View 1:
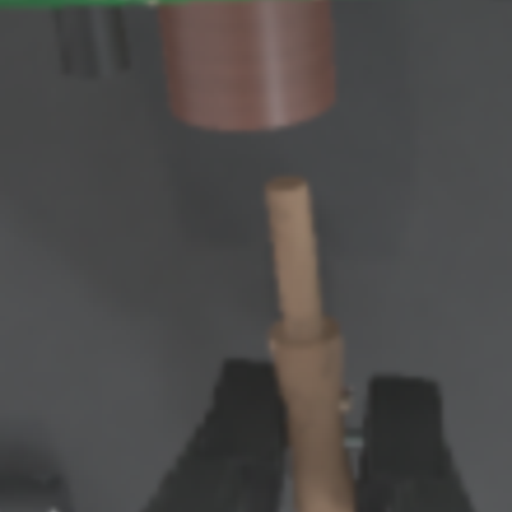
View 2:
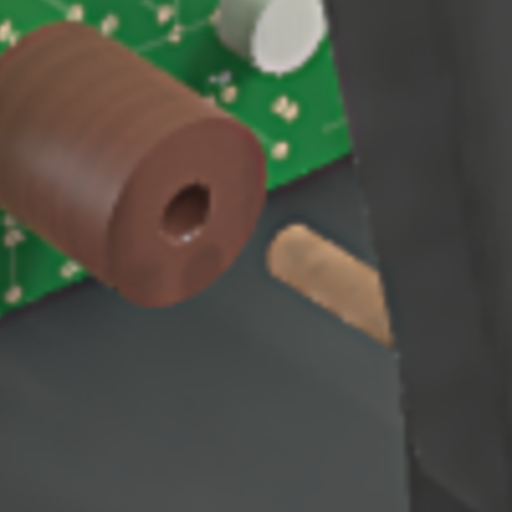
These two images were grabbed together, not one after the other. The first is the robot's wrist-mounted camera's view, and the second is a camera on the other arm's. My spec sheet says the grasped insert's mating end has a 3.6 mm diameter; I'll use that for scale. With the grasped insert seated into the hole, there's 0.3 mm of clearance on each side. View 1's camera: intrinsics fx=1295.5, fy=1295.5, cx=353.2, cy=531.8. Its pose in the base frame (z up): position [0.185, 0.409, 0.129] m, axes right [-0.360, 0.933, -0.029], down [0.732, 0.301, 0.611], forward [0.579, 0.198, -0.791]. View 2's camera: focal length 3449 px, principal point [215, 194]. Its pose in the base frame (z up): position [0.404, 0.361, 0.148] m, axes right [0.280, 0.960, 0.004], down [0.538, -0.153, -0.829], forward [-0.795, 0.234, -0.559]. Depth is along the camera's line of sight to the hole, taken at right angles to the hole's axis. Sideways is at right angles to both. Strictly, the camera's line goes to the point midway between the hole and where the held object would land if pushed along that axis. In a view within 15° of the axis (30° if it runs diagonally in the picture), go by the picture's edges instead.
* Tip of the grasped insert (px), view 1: [286, 183]
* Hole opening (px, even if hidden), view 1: [253, 99]
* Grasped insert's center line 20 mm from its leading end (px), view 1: [310, 379]
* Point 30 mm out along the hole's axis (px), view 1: [280, 402]
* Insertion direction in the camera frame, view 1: [-0.04, -0.79, -0.61]
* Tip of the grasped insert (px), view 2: [287, 250]
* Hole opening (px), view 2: [187, 212]
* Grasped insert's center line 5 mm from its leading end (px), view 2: [340, 283]
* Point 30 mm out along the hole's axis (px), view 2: [503, 429]
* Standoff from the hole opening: 7.5 mm
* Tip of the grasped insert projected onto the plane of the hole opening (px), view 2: [213, 200]
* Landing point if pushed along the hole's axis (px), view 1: [279, 99]
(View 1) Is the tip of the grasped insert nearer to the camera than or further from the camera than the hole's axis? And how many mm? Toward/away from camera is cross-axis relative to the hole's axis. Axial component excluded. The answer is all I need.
0.3 mm nearer
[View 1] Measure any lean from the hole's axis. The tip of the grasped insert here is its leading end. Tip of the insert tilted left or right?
Left
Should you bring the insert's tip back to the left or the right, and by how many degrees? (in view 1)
The right, 2°
